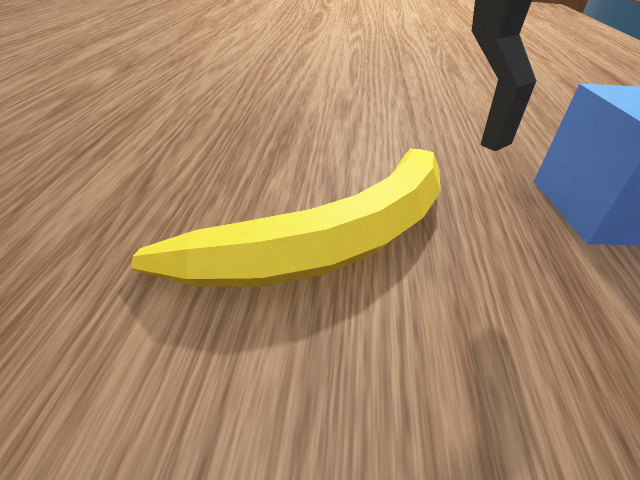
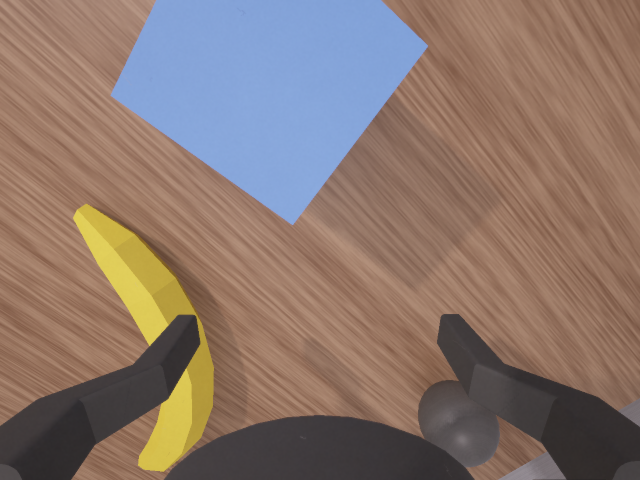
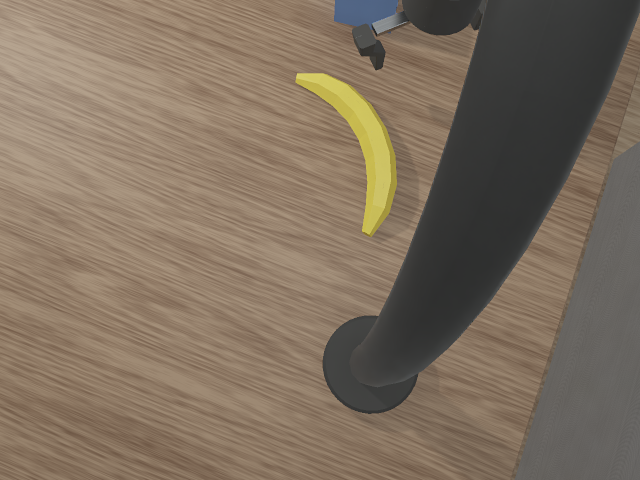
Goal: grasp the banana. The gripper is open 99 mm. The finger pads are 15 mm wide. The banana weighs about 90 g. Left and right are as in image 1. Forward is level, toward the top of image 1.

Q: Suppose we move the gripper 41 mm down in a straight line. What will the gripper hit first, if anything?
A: Nothing
